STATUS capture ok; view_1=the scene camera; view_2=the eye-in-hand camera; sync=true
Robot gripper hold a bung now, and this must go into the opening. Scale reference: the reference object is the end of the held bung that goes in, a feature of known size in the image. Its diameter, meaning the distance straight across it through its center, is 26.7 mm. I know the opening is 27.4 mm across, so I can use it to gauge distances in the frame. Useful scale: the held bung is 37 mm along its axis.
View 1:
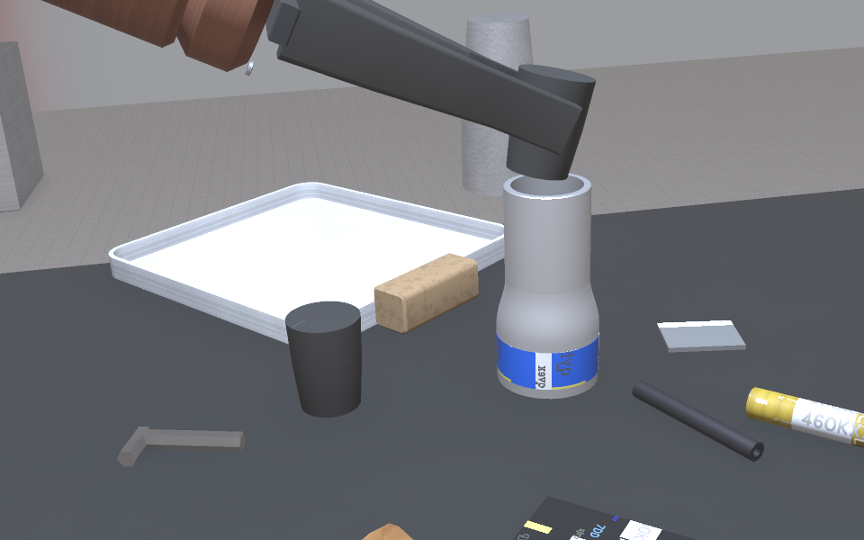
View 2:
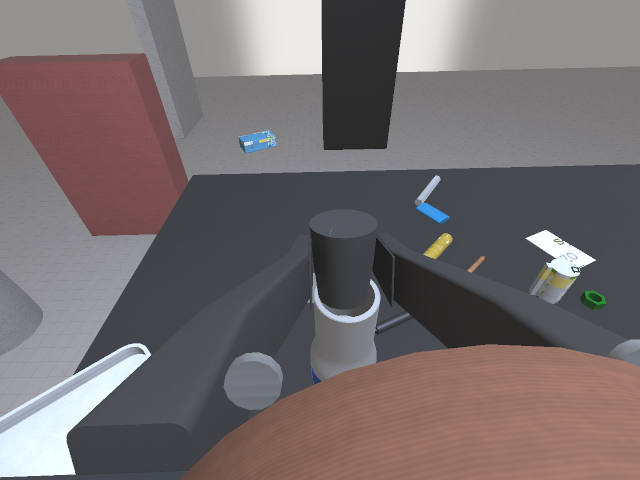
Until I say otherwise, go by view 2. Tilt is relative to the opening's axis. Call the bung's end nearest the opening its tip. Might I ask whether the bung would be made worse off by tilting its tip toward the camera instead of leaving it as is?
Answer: Yes
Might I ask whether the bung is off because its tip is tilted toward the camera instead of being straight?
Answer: Yes
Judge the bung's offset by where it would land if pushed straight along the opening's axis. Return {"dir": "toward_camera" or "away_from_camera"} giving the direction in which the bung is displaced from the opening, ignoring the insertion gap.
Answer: {"dir": "toward_camera"}
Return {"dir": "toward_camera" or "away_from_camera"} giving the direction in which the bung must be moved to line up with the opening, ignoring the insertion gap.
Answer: {"dir": "away_from_camera"}
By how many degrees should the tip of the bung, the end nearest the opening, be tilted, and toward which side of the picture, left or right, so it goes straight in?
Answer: 2° to the left
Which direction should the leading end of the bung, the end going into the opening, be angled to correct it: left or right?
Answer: left
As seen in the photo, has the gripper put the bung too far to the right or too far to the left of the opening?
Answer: It has put it too far to the left.
